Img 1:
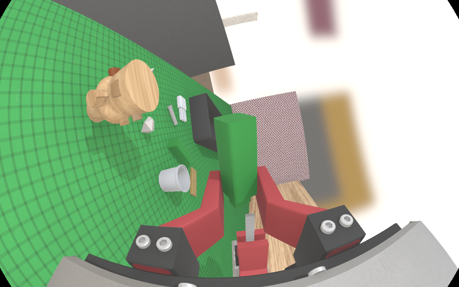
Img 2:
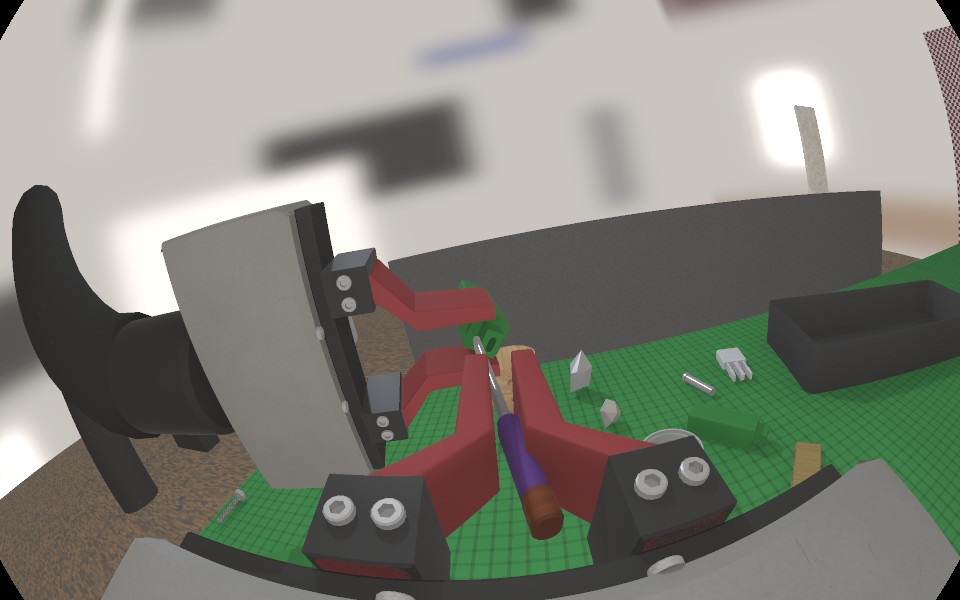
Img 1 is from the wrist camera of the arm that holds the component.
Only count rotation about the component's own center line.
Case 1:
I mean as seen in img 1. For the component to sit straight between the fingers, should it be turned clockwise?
yes
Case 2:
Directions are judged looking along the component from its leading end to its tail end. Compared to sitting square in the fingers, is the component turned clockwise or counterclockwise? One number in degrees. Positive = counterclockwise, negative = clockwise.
-29
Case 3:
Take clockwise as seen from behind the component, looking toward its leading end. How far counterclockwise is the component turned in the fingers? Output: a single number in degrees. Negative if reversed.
29
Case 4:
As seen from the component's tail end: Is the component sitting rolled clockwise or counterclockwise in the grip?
counterclockwise
